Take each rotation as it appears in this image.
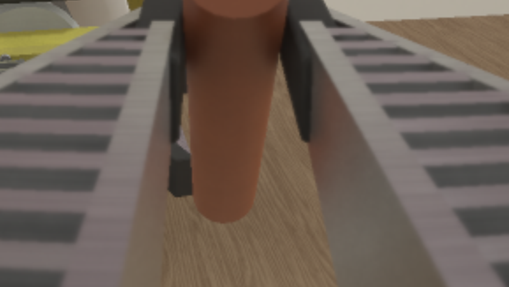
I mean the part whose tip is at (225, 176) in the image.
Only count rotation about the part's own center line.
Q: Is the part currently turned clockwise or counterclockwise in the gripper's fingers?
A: clockwise
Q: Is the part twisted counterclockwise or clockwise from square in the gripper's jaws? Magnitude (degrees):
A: 5 degrees clockwise
